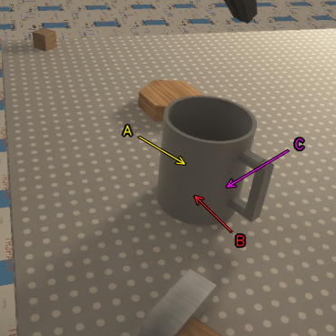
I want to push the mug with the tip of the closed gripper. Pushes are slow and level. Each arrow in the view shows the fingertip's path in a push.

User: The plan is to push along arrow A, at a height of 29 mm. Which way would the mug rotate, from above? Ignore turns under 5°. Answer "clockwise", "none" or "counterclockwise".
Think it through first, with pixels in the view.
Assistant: The push goes from (139, 136) to (184, 163).
In the view, it goes mostly right.
The center of mass is at (206, 168). Projected to the push's height, it's at (205, 176).
The push's line passes through the center of mass.
Pushing right, through the center of mass, slides it with almost no turn.
Answer: none
